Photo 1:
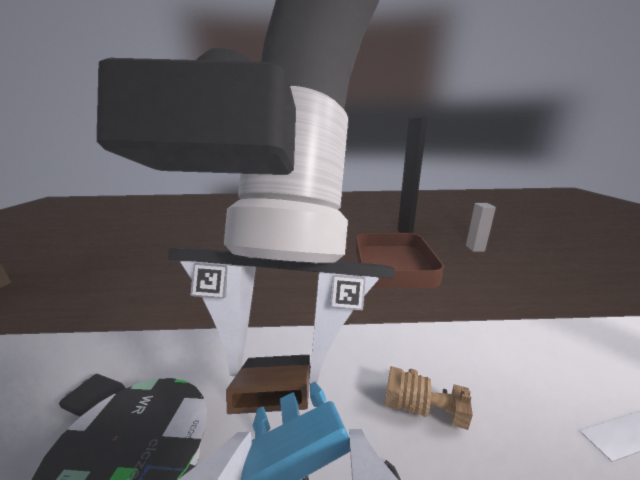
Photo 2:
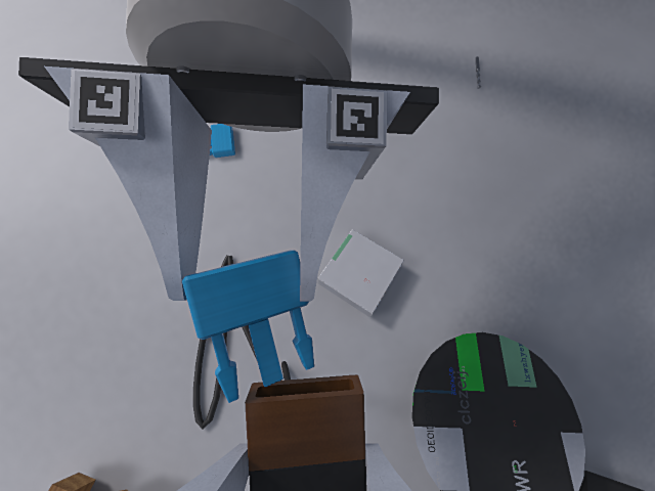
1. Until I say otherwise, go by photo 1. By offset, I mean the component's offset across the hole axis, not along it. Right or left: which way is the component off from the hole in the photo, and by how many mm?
Right, 10.3 mm

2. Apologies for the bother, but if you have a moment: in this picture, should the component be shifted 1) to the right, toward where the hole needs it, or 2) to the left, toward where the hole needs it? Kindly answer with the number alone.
2

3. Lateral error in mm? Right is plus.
10.3 mm

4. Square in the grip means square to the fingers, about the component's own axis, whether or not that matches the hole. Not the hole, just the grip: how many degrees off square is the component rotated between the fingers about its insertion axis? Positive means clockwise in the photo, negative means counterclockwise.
-18°

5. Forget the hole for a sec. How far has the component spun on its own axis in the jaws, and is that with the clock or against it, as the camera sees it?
18 degrees against the clock

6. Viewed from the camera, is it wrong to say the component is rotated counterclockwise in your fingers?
No

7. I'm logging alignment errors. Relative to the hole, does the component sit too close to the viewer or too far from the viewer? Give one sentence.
It sits too close to the viewer.

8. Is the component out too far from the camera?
No

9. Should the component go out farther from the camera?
Yes

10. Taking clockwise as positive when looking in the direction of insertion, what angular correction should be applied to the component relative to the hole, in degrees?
18°

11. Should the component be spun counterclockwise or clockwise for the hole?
Clockwise

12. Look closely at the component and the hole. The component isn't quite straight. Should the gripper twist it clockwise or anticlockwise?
clockwise

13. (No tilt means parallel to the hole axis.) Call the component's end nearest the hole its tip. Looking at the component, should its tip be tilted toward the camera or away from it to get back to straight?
toward

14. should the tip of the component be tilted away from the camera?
no

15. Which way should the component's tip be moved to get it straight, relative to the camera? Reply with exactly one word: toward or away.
toward

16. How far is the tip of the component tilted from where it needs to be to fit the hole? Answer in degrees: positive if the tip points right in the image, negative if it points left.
-10°

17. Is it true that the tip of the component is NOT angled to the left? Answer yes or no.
no

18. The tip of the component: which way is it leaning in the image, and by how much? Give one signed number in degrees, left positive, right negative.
10°
